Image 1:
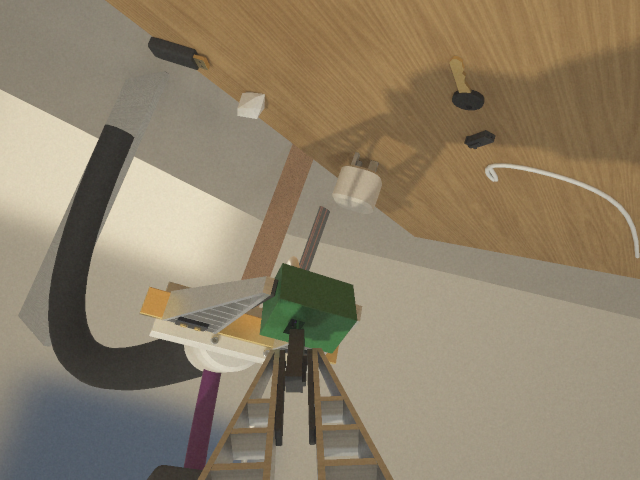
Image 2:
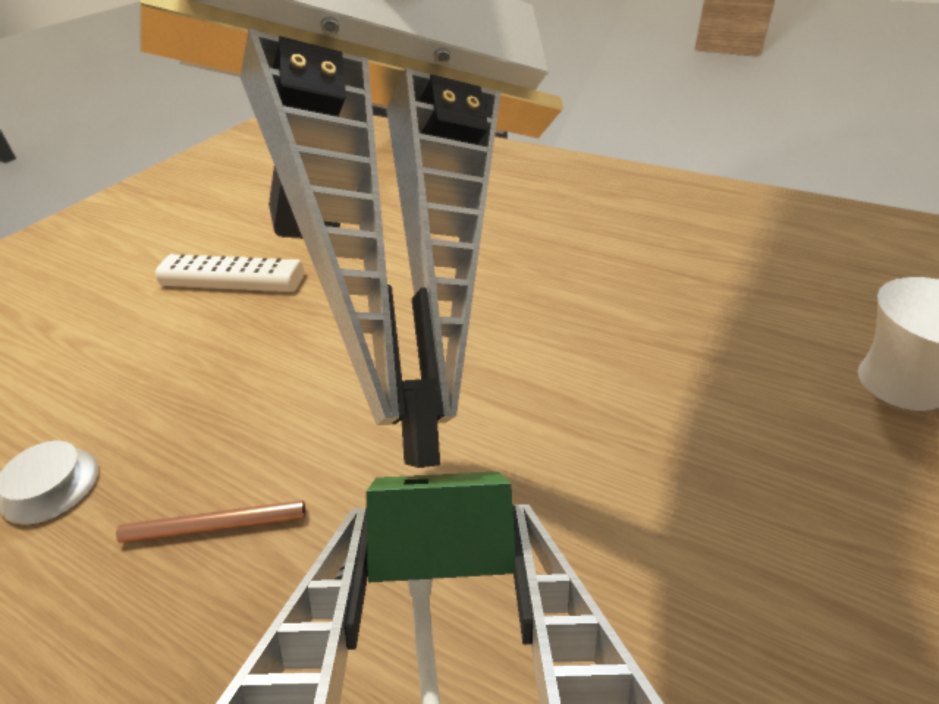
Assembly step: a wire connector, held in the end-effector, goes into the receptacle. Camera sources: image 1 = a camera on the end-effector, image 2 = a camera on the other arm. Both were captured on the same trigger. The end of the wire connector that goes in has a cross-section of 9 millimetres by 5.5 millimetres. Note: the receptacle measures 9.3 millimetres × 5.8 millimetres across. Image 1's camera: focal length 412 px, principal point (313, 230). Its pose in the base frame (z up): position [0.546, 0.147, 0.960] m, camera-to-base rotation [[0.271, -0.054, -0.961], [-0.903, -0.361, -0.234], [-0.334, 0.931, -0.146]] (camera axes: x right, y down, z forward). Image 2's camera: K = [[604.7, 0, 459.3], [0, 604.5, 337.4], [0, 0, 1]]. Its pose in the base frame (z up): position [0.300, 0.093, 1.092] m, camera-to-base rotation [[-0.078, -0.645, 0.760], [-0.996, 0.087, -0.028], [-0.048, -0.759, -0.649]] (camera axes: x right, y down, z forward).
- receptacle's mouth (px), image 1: (293, 327)
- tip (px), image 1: (297, 335)
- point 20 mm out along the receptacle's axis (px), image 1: (292, 373)
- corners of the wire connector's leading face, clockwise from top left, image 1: (289, 328), (304, 328), (304, 342), (290, 342)
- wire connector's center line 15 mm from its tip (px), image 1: (294, 371)
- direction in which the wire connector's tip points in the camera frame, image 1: [0.04, -0.64, 0.77]
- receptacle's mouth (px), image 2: (416, 481)
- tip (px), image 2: (422, 465)
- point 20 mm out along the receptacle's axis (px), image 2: (413, 396)
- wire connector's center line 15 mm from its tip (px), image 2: (417, 401)
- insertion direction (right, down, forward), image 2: [0.04, 0.99, -0.11]
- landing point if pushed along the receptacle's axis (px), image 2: (422, 481)
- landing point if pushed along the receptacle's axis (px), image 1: (297, 327)
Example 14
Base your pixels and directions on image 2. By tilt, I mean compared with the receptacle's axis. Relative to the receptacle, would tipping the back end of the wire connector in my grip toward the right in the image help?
Yes
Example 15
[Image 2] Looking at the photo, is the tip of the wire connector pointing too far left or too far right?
It's pointing too far right.
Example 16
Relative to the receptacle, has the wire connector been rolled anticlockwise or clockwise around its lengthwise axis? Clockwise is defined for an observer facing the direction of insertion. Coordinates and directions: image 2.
anticlockwise
